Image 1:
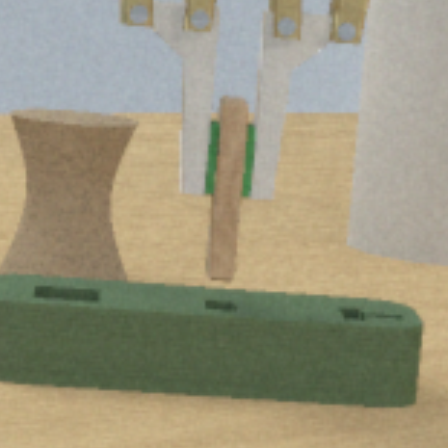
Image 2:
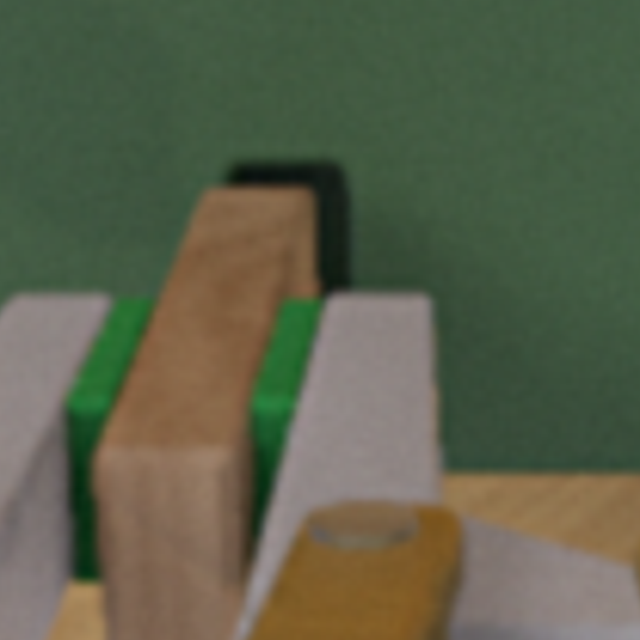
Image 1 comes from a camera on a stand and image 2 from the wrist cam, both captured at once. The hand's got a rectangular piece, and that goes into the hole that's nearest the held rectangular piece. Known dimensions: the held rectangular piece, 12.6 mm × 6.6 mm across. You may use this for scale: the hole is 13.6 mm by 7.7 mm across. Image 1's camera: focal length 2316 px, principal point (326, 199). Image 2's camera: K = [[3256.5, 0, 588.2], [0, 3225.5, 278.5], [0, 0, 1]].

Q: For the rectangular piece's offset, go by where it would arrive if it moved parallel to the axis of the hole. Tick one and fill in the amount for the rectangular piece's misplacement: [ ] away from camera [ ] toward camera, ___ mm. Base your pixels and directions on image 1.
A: Away from camera, 0.9 mm
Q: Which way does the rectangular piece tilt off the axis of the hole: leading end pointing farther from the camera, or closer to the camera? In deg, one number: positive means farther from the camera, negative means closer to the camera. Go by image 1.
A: 2
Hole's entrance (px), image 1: (221, 304)
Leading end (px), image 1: (219, 276)
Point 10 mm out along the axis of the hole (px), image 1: (224, 265)
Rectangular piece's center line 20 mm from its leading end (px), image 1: (226, 198)
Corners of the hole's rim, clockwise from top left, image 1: (204, 298), (234, 300), (238, 310), (207, 308)
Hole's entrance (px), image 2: (288, 267)
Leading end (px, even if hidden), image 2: (261, 284)
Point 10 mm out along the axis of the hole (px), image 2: (273, 313)
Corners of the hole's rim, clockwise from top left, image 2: (224, 163), (348, 163), (351, 370), (229, 370)
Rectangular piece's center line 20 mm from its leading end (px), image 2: (226, 396)
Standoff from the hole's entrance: 7.0 mm
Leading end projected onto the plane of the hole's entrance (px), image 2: (272, 253)
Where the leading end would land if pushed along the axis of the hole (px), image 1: (216, 303)
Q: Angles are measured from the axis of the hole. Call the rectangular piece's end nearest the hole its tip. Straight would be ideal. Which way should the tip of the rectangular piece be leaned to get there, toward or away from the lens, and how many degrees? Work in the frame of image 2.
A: Away from the lens, 2°
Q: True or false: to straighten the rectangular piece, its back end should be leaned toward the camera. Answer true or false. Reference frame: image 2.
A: true
